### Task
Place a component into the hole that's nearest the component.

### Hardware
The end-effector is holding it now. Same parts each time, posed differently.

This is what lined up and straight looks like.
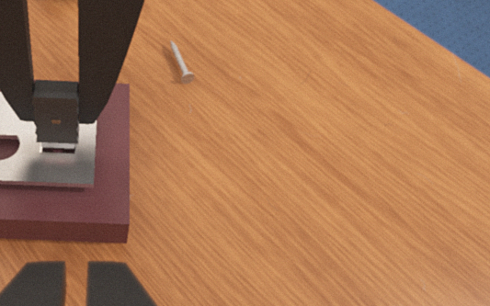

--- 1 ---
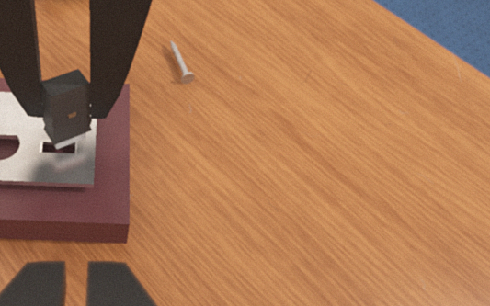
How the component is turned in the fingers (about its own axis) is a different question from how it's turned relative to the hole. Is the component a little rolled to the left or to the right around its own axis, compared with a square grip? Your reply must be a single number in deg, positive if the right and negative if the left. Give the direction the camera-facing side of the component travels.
30
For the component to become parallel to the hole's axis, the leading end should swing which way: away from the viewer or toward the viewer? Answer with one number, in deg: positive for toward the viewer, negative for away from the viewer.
-2
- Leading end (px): [68, 139]
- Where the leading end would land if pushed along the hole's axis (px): [68, 146]

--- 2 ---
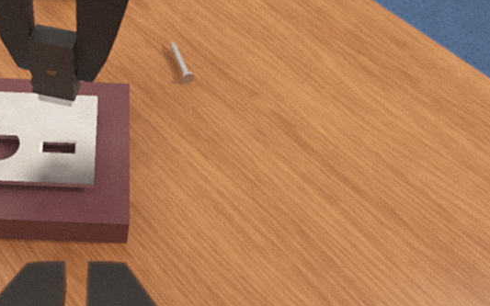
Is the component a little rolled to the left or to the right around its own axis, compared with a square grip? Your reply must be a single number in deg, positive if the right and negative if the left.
-1
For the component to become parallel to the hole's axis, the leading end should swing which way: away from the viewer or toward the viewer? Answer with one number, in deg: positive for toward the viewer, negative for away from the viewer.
0
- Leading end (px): [57, 99]
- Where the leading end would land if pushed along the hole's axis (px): [58, 133]
